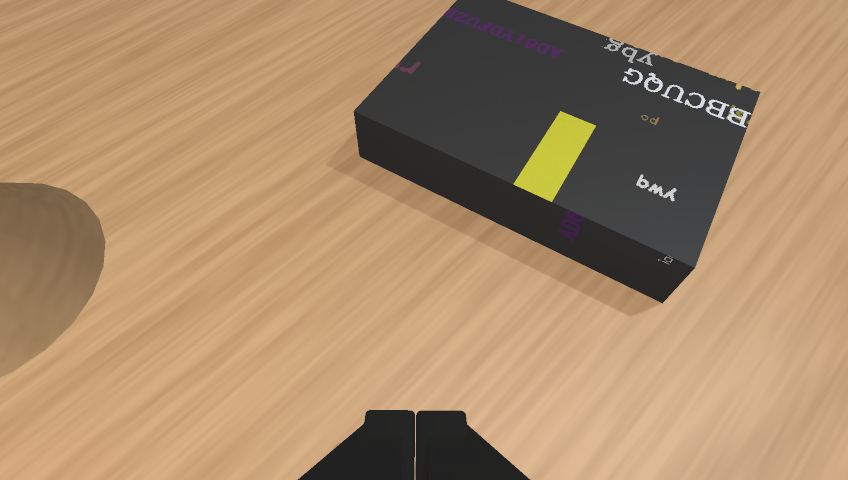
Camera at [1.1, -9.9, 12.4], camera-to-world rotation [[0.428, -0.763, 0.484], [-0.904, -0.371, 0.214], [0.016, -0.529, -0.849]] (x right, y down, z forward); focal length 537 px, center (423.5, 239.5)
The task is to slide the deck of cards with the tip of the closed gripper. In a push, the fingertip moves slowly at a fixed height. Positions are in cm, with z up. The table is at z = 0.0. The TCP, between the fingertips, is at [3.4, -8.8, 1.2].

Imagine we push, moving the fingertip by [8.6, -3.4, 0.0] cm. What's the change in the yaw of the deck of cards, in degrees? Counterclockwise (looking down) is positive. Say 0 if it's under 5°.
29
